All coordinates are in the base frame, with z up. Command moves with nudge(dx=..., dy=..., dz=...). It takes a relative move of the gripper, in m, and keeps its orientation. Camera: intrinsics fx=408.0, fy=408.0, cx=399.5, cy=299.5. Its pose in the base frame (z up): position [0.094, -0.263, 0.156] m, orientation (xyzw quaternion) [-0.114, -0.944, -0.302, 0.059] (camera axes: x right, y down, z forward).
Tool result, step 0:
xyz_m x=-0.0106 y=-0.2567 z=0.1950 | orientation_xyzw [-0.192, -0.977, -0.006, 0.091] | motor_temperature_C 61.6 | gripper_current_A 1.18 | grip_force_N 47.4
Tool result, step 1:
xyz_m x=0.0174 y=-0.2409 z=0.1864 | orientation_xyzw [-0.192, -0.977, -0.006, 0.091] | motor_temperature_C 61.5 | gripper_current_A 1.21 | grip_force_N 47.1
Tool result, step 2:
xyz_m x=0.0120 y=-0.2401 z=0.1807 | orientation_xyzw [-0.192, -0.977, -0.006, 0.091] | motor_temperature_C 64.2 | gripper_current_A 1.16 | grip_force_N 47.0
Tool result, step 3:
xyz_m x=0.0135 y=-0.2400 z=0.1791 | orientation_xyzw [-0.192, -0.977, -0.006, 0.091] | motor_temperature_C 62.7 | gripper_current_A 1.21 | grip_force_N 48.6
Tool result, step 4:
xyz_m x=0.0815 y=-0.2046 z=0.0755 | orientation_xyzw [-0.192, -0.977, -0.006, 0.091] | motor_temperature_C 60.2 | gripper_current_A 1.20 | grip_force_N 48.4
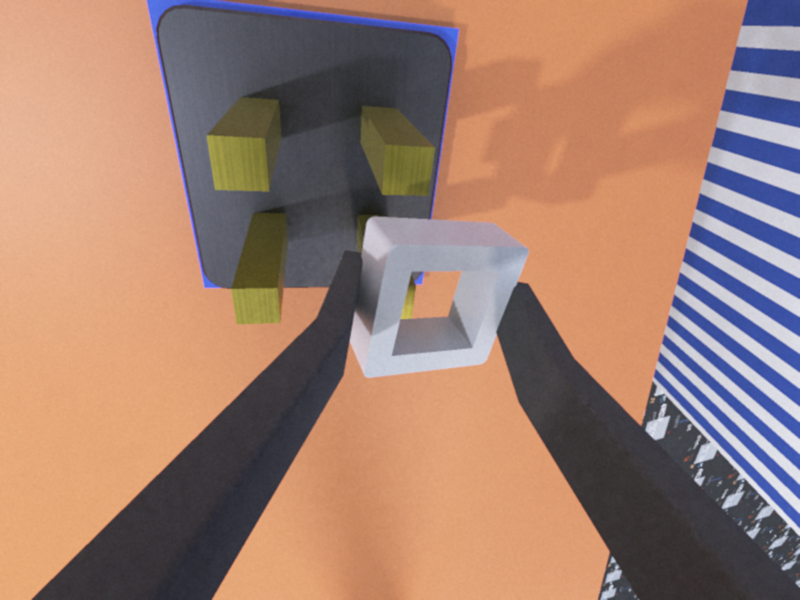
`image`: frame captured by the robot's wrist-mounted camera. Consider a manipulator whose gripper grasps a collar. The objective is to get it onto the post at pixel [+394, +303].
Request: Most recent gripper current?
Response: 1.20 A

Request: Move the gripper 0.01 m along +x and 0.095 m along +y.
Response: nudge(dx=0.0100, dy=0.0950, dz=0.0000)

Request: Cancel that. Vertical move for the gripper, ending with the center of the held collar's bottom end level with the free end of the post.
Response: nudge(dx=0.0000, dy=0.0000, dz=-0.0096)
